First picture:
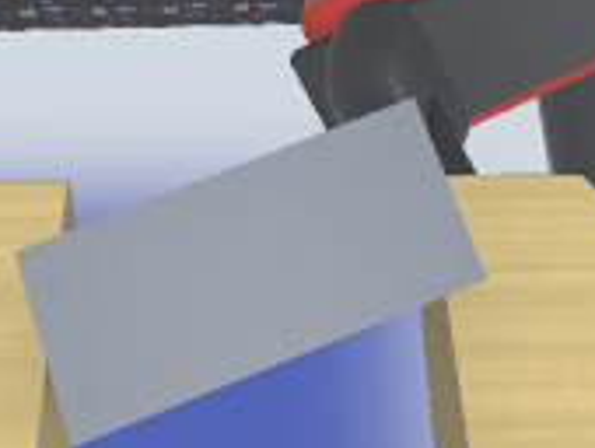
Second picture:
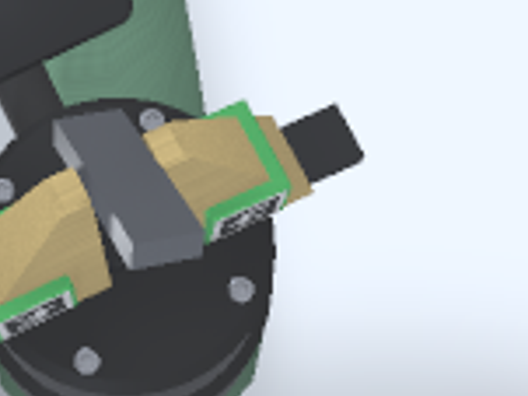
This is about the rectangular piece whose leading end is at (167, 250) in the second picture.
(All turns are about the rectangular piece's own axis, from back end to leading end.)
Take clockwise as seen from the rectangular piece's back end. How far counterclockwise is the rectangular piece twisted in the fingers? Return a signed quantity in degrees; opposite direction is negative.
20
